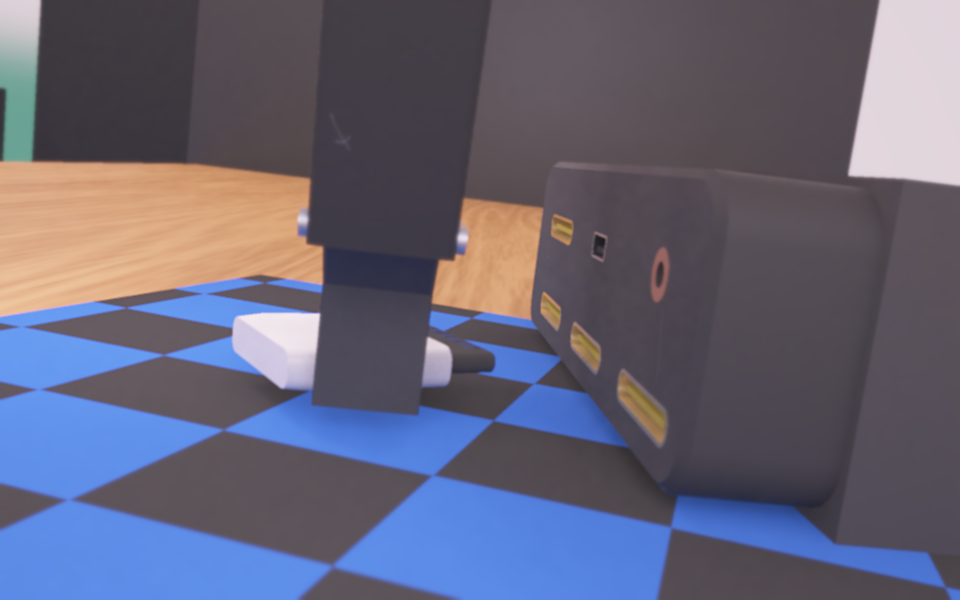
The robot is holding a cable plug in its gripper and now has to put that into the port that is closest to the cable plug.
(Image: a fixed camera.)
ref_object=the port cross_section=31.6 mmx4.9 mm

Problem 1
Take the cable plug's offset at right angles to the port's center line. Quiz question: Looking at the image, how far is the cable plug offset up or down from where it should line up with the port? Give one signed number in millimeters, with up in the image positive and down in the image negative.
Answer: -3.1 mm

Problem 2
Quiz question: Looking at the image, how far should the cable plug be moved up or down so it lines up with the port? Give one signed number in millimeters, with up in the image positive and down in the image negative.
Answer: +3.1 mm

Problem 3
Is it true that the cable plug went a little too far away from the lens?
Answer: No

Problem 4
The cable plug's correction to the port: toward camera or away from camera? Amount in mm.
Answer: Away from camera, 5.5 mm.

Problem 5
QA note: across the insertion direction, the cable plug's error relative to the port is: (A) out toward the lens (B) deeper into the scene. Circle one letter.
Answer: A

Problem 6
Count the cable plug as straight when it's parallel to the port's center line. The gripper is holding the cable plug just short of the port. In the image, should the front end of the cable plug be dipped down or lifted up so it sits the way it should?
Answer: down

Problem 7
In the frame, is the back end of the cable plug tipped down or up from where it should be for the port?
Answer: down

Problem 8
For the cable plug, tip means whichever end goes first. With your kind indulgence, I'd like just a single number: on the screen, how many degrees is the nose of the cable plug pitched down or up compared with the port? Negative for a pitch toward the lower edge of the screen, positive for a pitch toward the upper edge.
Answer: +6°

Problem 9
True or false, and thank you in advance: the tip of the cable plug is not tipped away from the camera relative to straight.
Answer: False

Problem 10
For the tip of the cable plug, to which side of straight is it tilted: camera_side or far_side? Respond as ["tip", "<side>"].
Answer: ["tip", "far_side"]
